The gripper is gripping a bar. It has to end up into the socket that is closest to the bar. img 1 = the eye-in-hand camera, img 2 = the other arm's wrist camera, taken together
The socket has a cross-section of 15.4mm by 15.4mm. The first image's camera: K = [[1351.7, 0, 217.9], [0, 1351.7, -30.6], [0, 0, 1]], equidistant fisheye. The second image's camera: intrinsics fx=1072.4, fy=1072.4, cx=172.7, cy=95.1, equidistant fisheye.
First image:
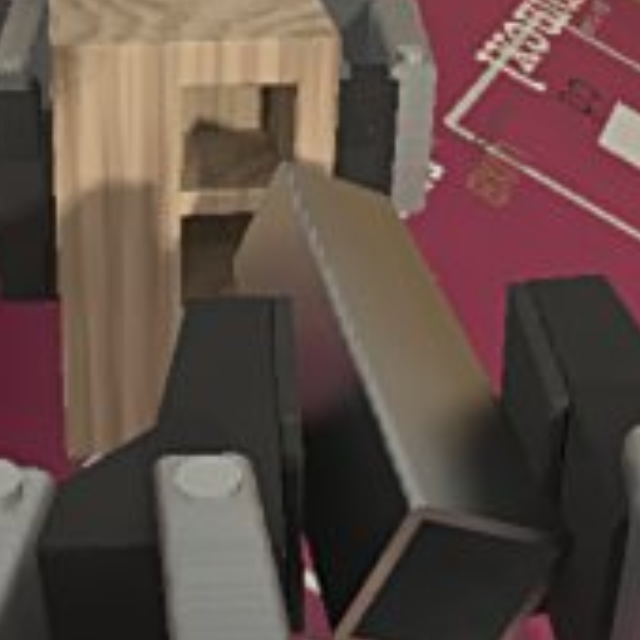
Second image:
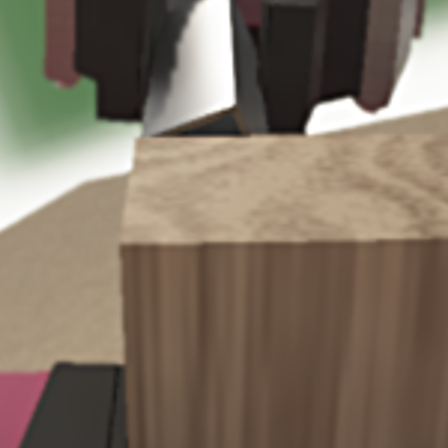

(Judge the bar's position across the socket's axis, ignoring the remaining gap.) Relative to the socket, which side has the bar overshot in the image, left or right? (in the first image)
Right
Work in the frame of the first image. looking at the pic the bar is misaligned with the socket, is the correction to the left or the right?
to the left
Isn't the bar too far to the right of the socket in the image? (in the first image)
Yes
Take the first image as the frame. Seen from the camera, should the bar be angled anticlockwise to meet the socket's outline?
Yes
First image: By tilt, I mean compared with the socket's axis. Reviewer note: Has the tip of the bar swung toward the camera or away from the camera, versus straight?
The tip has swung 3° away from the camera.
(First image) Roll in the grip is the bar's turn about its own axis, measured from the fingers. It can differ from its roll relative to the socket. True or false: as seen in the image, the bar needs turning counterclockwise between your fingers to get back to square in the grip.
True
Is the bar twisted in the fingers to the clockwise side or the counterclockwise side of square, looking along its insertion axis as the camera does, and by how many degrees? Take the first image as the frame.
the clockwise side, 26 degrees
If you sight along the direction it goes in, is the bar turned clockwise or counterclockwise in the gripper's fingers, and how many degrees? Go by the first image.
Clockwise, 26 degrees
